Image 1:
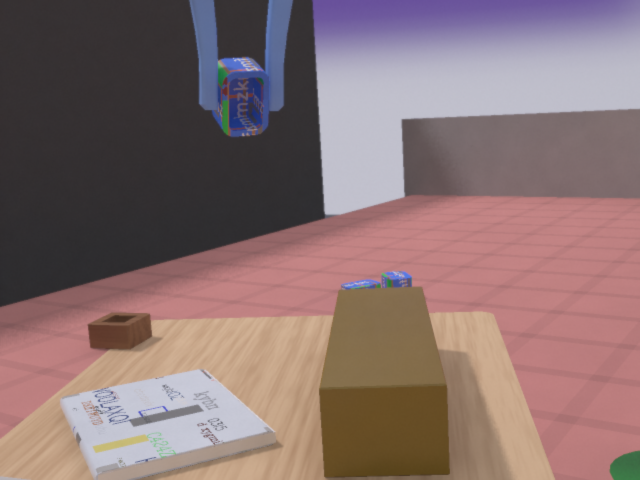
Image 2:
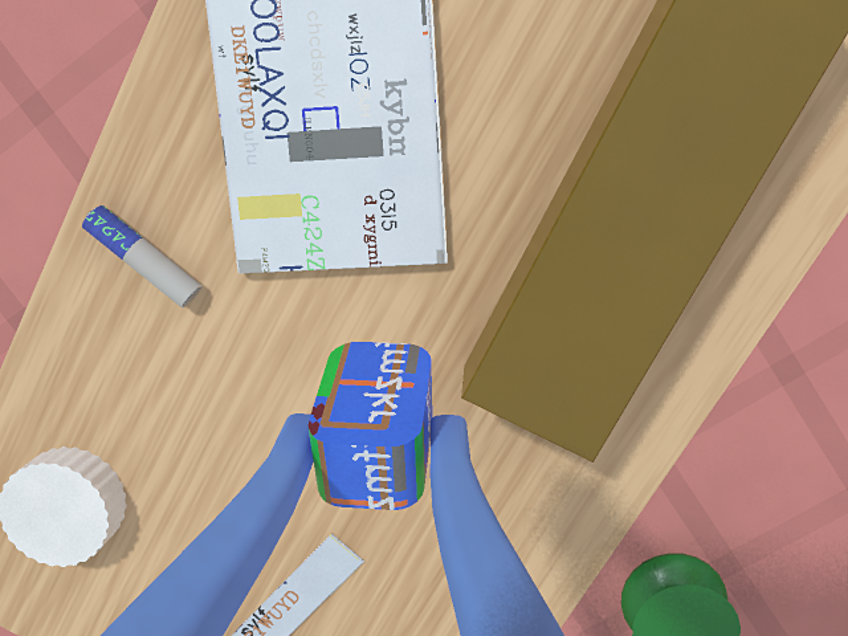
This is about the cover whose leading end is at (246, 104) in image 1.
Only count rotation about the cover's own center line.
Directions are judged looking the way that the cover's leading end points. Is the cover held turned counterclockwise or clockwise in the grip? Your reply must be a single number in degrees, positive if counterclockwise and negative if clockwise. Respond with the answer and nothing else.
-5

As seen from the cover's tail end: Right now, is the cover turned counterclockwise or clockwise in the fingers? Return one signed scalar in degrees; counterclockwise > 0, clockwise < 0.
-5

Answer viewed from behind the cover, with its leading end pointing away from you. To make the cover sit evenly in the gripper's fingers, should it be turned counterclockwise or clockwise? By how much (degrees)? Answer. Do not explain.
5° counterclockwise
